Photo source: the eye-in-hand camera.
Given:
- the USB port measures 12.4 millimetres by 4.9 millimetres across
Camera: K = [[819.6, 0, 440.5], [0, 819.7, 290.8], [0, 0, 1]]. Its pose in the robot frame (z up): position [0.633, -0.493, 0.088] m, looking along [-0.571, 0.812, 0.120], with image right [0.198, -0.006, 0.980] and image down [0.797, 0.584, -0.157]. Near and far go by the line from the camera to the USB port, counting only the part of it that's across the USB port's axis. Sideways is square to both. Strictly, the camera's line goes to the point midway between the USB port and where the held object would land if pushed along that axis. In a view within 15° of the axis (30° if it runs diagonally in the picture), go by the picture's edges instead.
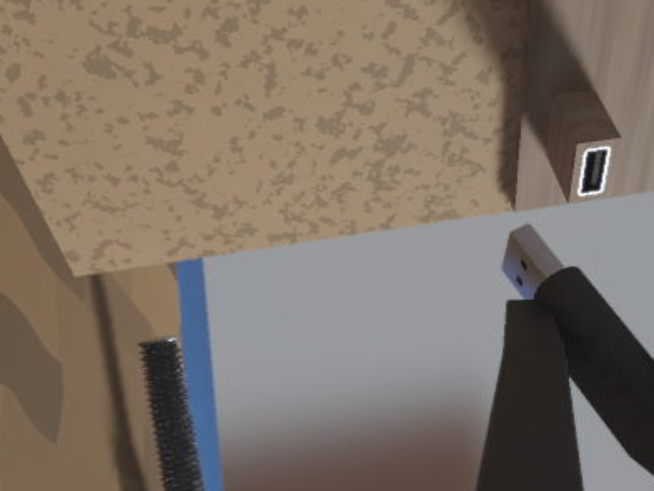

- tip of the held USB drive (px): (514, 246)
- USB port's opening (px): (593, 171)
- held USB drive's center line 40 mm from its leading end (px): (649, 418)
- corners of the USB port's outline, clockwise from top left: (586, 151), (608, 148), (600, 190), (580, 193)
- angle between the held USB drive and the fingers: 48.9 deg
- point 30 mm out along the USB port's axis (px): (641, 267)
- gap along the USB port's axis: 29.6 mm
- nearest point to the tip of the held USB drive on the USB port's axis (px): (640, 266)
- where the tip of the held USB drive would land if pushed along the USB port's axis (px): (478, 147)
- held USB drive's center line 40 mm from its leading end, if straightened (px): (580, 427)
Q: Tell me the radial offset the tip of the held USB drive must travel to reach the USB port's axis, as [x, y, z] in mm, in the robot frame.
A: [1.1, 11.5, 26.8]
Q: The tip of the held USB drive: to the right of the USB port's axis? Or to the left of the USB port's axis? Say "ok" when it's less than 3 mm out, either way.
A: left
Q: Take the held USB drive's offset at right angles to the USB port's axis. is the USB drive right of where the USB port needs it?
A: no
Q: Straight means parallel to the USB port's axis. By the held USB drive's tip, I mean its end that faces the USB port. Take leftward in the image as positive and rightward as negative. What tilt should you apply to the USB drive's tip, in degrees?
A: -14.7°
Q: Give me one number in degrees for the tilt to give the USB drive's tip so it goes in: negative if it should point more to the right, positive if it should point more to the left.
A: -14.7°
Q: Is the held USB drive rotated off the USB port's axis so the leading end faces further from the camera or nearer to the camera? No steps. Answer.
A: nearer
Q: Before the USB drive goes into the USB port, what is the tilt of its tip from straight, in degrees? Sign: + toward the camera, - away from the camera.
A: +17.0°
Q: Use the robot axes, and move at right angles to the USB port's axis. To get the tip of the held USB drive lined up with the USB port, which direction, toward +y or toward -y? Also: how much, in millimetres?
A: +y, 11.5 mm
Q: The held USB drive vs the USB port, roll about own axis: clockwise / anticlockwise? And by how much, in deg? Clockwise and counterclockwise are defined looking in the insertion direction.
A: clockwise, 1.3 deg
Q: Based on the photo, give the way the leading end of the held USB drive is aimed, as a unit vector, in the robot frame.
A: [-0.94, -0.08, -0.34]
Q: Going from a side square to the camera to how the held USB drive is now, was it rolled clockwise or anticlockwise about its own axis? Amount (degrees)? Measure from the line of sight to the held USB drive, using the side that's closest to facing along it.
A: clockwise, 28.1 deg
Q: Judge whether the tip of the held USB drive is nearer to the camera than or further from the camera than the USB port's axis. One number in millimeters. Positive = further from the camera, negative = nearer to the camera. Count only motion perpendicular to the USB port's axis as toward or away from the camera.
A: -20.7
